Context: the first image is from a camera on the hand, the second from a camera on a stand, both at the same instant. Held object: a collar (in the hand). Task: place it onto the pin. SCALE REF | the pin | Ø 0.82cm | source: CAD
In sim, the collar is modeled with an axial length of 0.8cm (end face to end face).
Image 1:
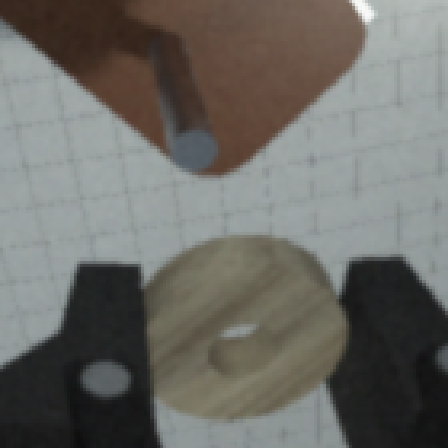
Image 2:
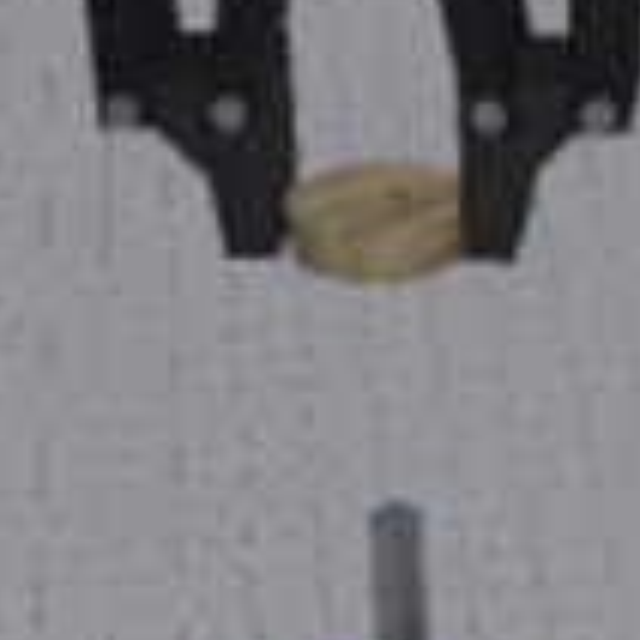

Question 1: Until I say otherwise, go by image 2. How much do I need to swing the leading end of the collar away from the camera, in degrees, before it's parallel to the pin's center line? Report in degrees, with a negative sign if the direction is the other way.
0
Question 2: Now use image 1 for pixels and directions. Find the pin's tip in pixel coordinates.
(193, 151)
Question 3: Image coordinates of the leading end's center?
(234, 312)
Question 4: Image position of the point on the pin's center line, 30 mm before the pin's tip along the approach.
(220, 256)
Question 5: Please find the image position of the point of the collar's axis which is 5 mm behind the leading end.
(240, 338)
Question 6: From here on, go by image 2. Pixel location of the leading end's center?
(381, 246)
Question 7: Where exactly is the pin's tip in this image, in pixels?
(396, 514)
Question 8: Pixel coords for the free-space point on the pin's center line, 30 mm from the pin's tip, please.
(385, 326)
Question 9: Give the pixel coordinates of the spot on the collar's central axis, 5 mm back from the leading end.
(379, 213)
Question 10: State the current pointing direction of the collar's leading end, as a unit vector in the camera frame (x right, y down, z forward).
[0.06, 0.83, 0.55]
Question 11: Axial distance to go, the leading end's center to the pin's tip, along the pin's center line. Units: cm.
4.2 cm
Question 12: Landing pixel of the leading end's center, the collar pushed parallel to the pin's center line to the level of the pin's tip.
(395, 514)
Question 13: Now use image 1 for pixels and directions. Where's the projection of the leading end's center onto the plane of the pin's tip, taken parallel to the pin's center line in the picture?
(193, 152)
